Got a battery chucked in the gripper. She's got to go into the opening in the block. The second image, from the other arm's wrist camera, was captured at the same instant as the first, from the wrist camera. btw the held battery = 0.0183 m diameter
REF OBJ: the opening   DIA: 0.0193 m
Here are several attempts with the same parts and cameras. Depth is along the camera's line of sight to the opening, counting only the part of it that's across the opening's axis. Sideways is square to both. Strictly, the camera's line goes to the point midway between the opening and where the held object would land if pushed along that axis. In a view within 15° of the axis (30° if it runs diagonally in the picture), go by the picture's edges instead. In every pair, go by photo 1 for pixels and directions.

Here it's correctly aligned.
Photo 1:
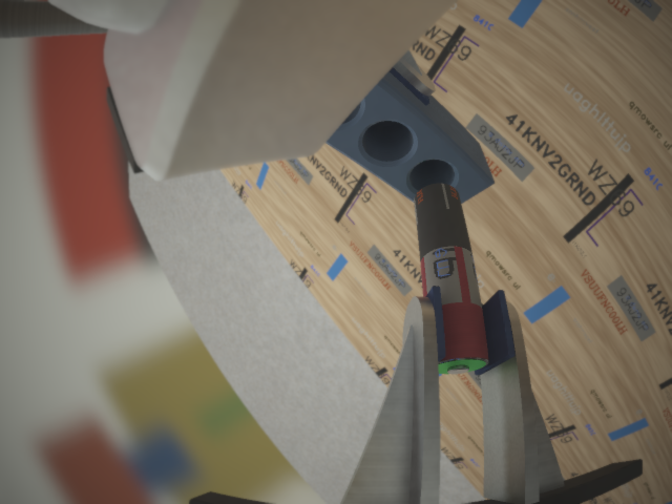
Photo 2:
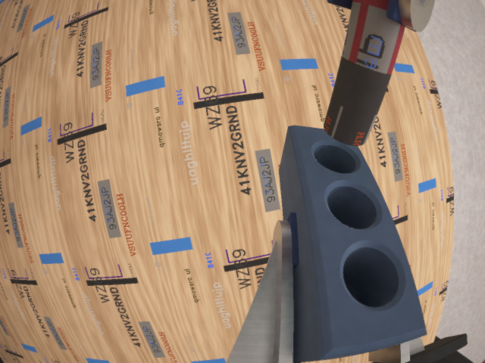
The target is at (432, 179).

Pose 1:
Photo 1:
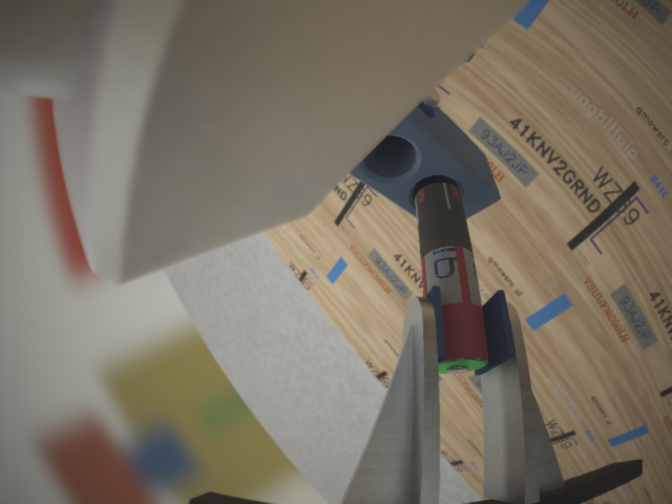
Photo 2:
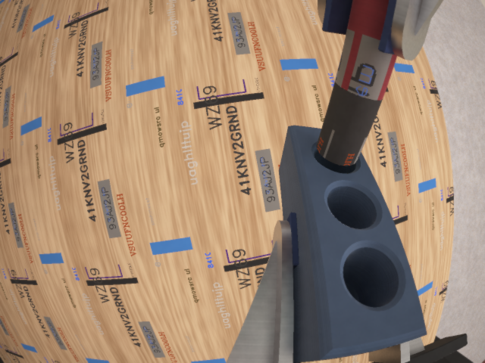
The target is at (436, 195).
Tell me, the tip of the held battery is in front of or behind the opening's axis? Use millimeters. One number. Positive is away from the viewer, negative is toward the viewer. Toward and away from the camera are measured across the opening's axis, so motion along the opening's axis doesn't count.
-0.2

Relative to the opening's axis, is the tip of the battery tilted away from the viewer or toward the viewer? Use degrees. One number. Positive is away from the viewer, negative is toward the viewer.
0.0

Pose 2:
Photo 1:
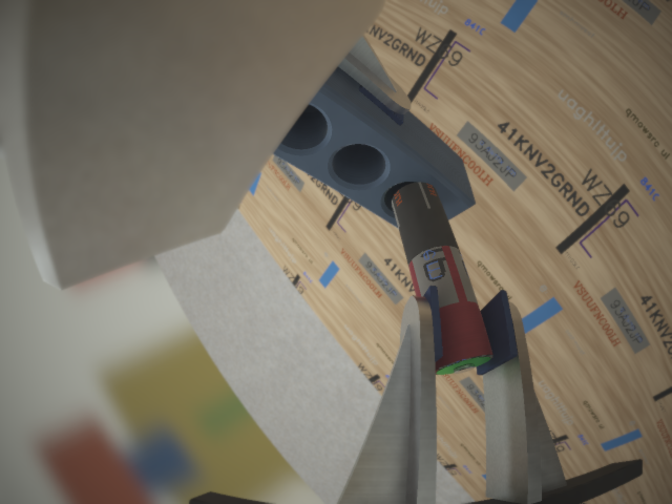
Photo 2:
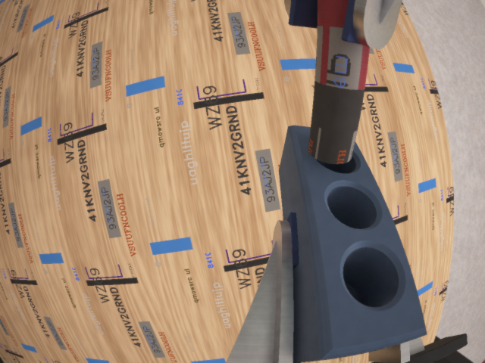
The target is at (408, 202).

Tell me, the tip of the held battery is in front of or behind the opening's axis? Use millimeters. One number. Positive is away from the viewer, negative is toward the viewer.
-3.6

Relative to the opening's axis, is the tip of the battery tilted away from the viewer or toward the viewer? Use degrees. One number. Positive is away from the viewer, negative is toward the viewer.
-2.7

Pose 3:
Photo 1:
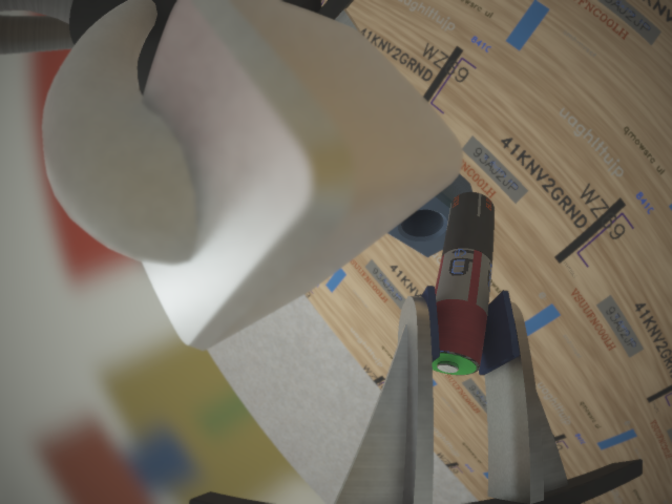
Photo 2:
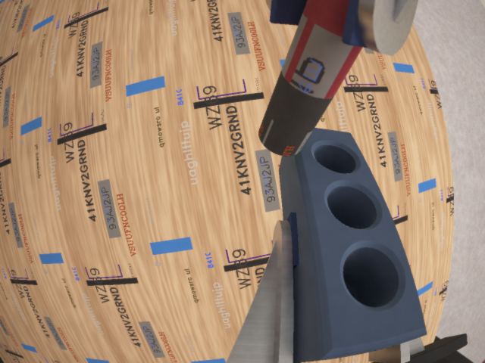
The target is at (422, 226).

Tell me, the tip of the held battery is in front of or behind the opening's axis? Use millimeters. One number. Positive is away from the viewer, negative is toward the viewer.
-10.9

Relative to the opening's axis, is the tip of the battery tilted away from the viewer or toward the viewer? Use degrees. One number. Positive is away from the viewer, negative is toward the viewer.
8.1

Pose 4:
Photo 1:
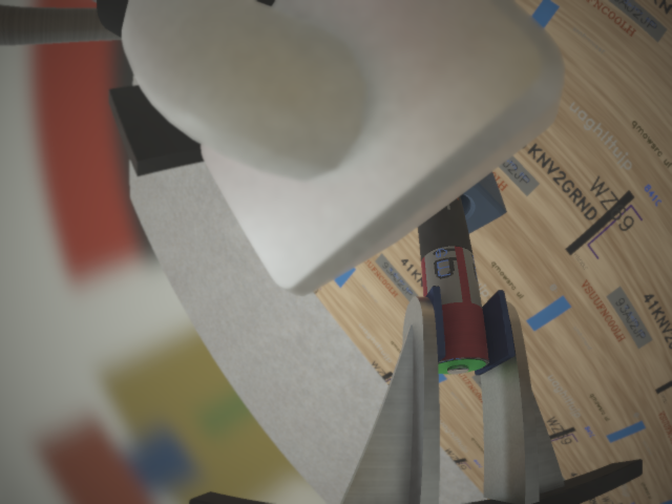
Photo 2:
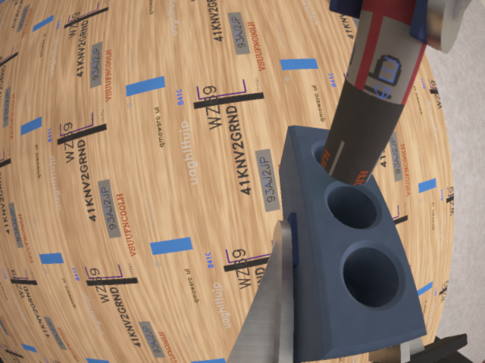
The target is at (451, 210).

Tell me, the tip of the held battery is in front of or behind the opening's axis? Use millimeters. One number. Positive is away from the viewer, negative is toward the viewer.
-17.5

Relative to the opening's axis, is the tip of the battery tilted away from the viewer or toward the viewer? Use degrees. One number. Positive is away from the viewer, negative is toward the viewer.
0.4
